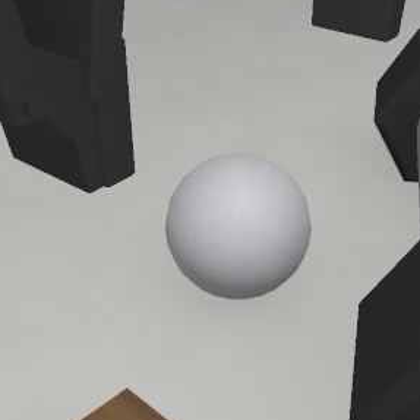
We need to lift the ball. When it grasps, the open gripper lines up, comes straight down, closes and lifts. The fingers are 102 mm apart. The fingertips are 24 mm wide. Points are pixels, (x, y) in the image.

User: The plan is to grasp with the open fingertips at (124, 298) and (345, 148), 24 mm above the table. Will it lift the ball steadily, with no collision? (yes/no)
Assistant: yes
